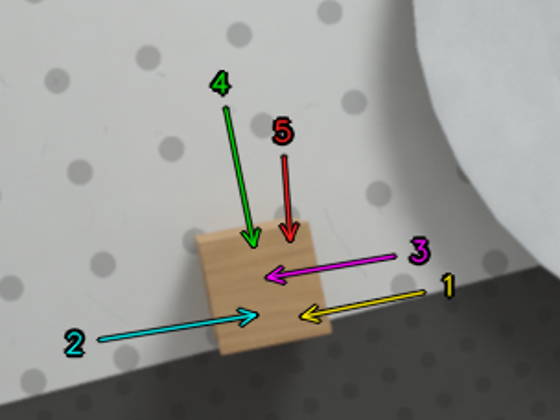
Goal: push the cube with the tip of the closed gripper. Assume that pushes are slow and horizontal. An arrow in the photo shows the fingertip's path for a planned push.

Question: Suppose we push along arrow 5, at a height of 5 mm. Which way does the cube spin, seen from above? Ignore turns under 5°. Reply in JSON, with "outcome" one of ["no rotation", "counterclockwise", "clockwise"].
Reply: {"outcome": "clockwise"}
